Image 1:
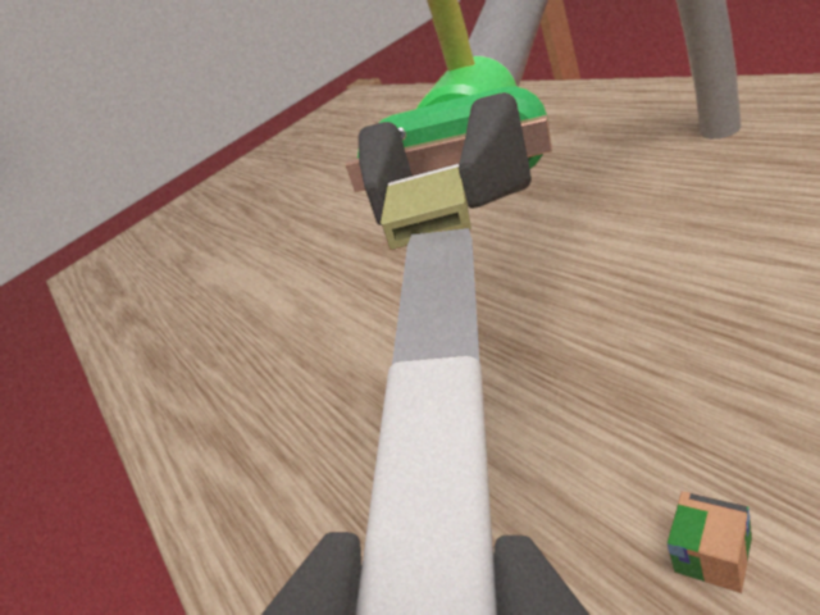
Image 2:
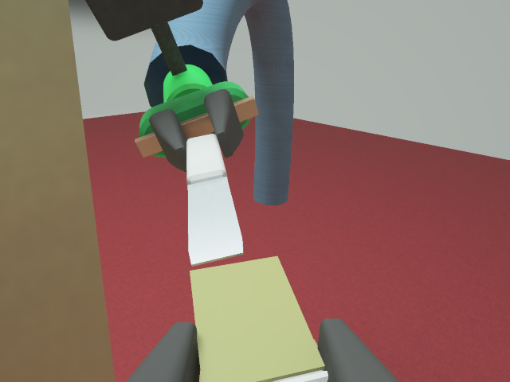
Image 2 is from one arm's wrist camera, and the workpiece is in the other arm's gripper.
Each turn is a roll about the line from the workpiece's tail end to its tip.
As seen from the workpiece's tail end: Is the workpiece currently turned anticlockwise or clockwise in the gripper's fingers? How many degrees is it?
anticlockwise, 8 degrees
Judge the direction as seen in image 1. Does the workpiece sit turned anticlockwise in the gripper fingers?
yes
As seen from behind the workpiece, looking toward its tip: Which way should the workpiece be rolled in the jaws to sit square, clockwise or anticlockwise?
clockwise
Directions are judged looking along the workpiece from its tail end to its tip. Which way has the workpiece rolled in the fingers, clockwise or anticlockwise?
anticlockwise
